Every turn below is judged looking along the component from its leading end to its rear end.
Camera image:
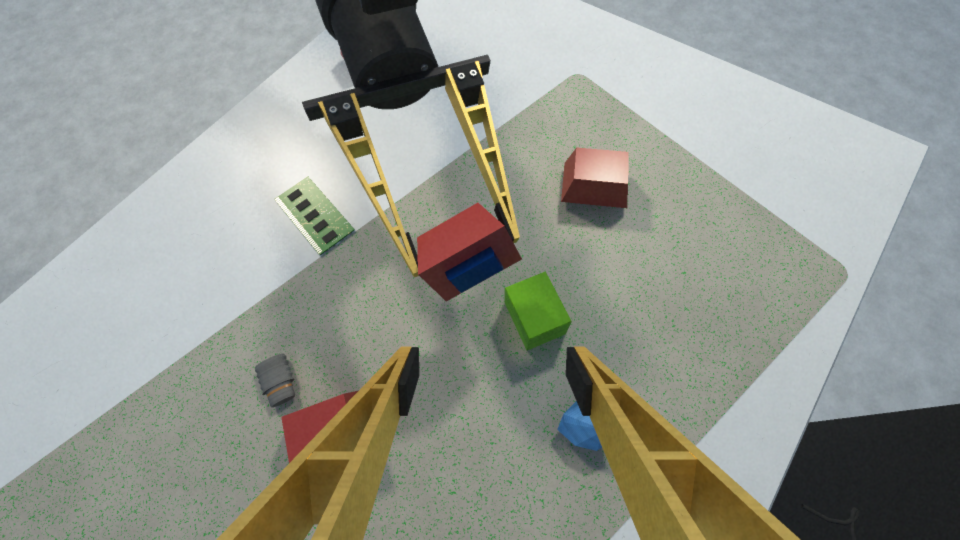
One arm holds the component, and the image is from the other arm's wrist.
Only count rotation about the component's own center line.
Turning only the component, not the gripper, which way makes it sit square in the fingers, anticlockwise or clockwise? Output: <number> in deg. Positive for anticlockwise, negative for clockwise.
-18
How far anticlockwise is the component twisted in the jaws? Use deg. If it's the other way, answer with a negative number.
+18
